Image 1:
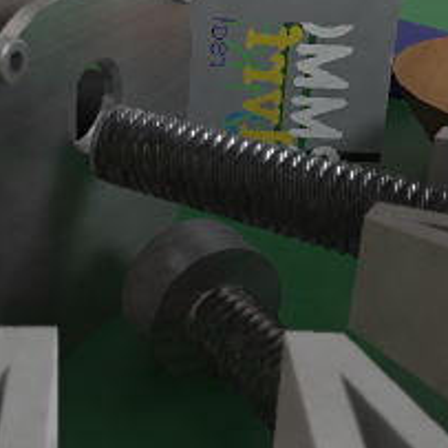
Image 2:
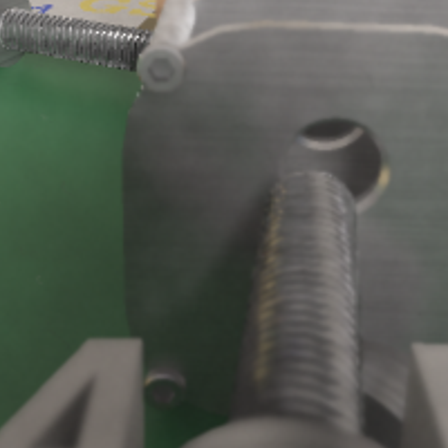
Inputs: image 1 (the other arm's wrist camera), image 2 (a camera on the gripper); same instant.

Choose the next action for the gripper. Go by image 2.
Swing the grasped screw's rear end 3° right and 3° to the far side, pivoting on its tip. Shift the grasped screw 3.7 mm right and 3.2 mm to the near side. Then guide it straight in.
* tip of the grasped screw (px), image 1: [111, 142]
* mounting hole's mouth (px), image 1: [96, 105]
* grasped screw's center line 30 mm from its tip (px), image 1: [291, 193]
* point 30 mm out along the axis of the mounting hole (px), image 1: [276, 155]
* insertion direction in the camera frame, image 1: [-0.85, -0.23, 0.48]
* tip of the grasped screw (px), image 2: [310, 210]
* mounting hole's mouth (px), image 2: [334, 169]
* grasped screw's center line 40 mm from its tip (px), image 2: [298, 387]
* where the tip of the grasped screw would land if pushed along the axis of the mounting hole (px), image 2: [308, 193]
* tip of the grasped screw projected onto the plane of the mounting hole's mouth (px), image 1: [83, 134]
